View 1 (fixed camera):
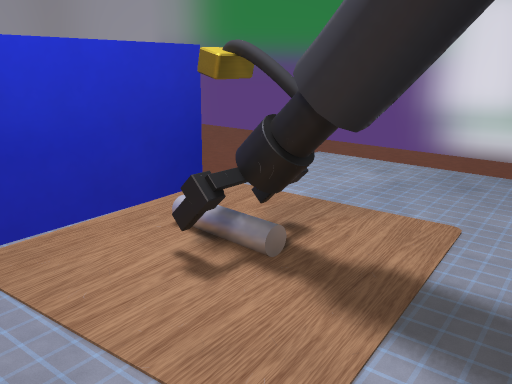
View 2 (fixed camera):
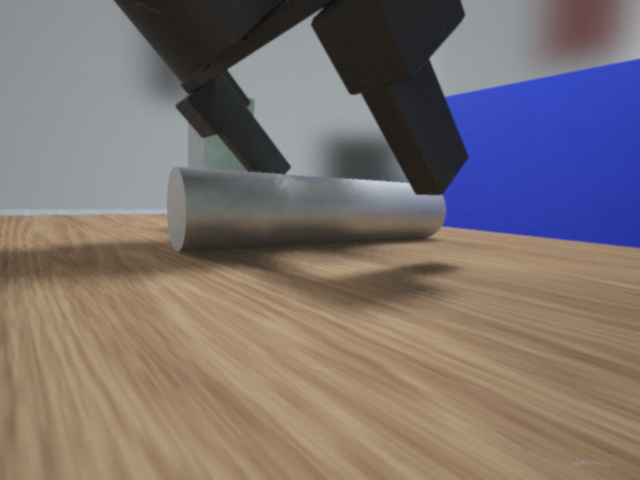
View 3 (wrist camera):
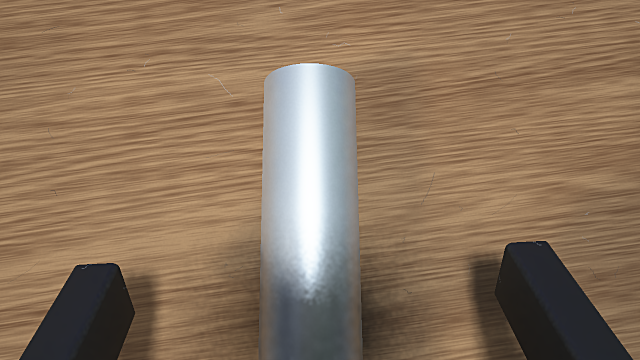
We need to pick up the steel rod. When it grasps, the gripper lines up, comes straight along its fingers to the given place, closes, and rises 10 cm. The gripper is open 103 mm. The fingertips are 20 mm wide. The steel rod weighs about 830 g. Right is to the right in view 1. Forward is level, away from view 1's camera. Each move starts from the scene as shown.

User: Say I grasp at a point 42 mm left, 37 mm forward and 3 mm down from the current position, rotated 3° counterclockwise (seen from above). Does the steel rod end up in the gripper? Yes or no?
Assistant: No

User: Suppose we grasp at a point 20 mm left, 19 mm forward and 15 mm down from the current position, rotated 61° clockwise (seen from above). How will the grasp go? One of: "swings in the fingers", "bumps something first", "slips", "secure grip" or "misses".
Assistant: bumps something first

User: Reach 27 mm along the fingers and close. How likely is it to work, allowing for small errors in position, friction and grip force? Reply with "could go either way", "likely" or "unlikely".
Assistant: likely

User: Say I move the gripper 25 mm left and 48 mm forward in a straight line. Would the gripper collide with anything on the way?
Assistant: No

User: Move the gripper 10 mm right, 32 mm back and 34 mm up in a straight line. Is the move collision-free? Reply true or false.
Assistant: true

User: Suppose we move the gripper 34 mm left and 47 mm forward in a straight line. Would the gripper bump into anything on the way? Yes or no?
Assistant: No

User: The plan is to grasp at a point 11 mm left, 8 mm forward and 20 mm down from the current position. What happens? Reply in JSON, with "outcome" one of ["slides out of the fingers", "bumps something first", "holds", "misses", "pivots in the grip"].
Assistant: {"outcome": "holds"}

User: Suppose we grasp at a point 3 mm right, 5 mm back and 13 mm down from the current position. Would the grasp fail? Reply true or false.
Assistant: false
